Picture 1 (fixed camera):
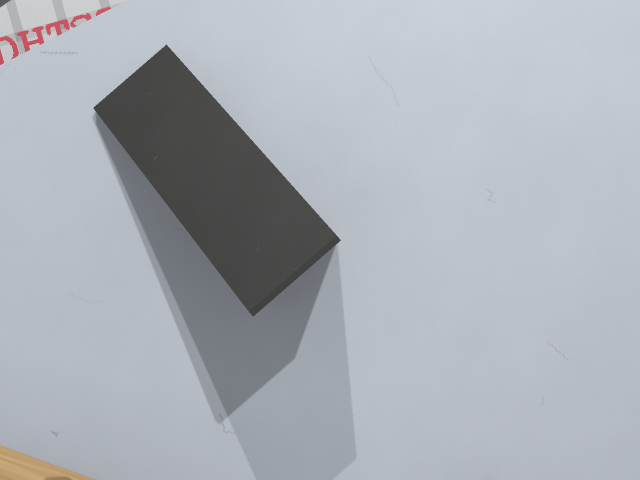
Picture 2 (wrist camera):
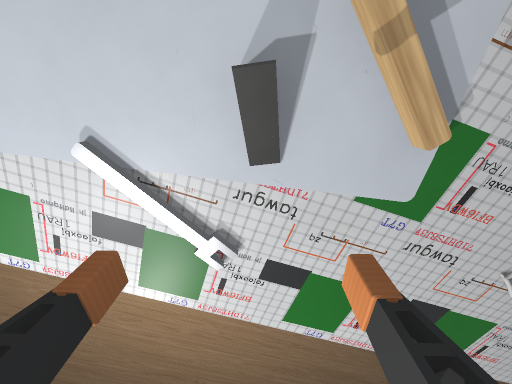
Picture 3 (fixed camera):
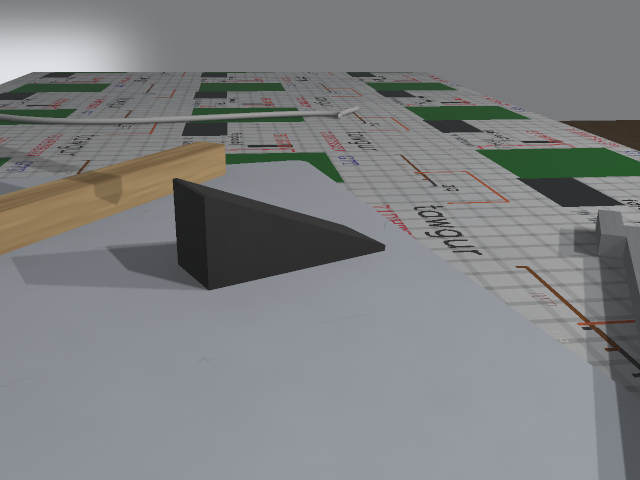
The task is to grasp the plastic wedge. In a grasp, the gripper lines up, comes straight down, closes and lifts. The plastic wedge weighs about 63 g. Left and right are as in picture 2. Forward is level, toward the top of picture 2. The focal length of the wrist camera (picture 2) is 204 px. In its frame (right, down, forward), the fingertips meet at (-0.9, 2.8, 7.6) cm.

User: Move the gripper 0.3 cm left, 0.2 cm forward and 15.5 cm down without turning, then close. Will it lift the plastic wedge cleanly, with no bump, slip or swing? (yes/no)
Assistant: no

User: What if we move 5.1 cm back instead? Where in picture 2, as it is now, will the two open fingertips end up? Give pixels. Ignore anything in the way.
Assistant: (153, 347) and (324, 352)

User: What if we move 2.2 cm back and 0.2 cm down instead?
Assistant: (140, 302) and (332, 305)
